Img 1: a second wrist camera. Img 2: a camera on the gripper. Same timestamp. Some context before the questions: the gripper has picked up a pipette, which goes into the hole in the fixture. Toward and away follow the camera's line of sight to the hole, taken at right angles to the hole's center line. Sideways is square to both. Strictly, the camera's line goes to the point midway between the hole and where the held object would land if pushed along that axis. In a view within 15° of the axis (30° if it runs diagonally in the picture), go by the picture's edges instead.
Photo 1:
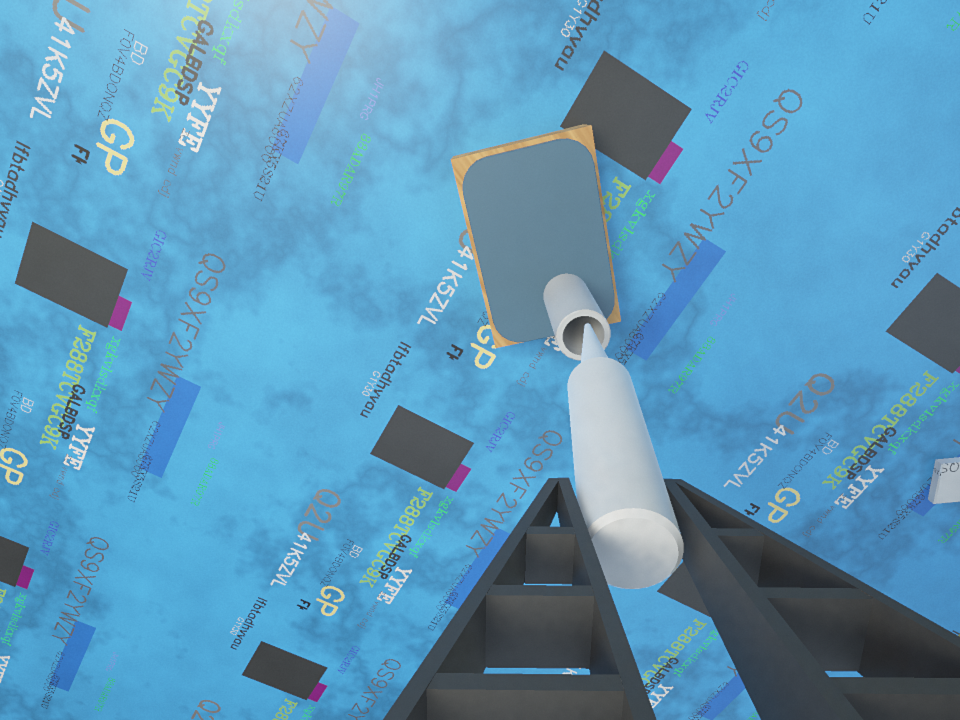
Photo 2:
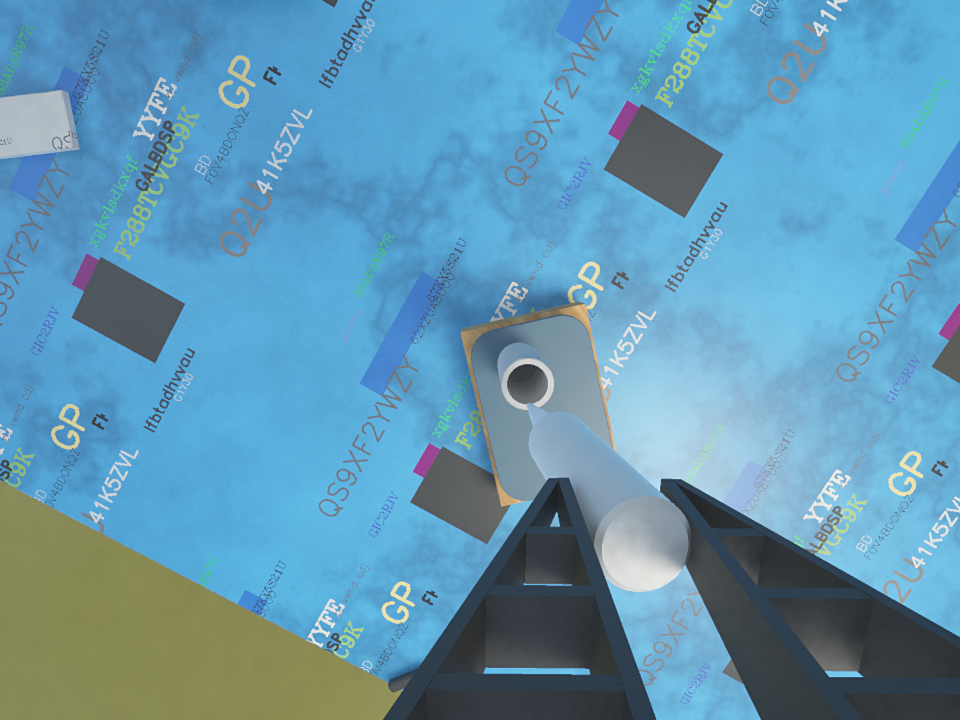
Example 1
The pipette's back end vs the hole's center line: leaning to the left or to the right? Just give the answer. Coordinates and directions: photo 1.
left
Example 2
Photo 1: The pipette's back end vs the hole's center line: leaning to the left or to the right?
left
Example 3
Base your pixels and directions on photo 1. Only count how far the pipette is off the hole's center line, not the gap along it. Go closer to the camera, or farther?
Farther.
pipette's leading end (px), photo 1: (587,326)
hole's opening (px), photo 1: (583,335)
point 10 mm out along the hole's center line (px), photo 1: (588,346)
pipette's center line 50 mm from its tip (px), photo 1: (601,395)
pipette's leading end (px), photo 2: (529,405)
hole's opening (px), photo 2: (527,384)
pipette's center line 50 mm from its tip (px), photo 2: (563,447)
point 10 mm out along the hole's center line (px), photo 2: (529,389)
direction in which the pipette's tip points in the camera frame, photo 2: [-0.09, -0.13, 0.99]
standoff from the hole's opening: 7.5 mm
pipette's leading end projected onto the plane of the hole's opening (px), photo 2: (527,401)
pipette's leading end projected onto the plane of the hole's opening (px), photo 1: (584,319)
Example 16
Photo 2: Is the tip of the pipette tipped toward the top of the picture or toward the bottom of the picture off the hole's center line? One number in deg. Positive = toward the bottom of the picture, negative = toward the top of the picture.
0
